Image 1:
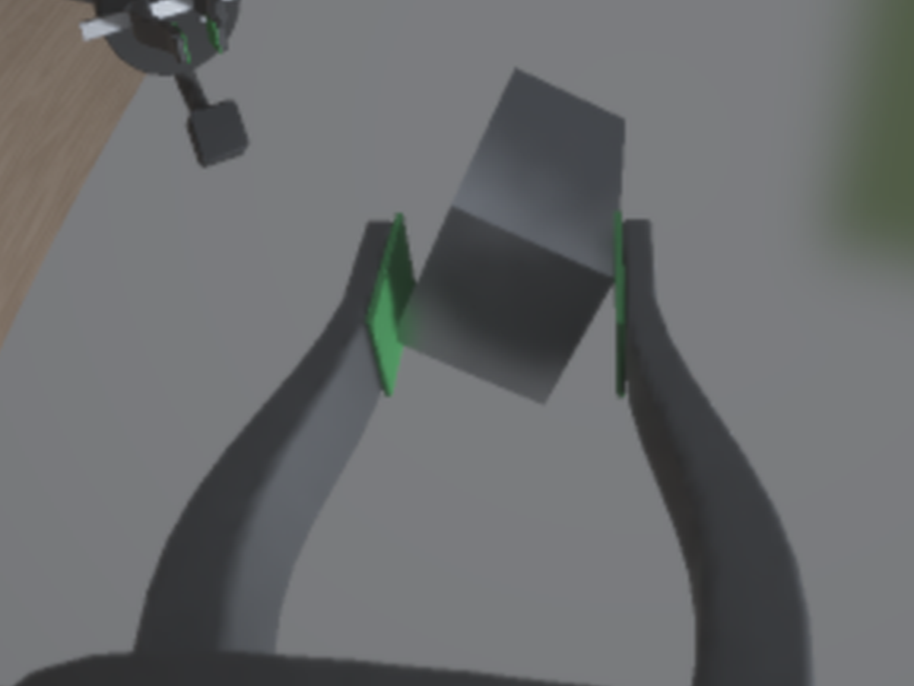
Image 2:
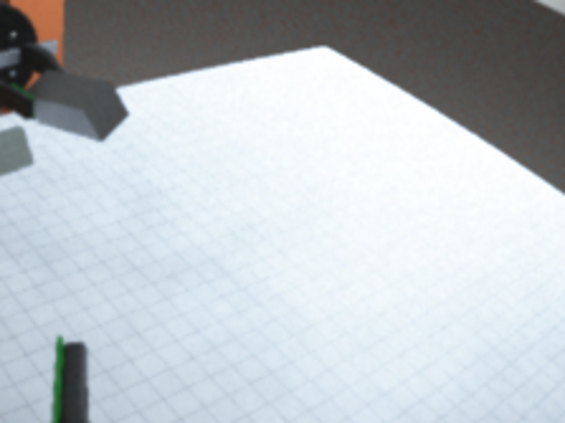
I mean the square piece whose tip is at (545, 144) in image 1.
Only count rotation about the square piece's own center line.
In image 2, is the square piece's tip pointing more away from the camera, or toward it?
toward
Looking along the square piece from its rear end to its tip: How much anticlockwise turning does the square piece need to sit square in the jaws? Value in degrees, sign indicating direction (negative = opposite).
26.5
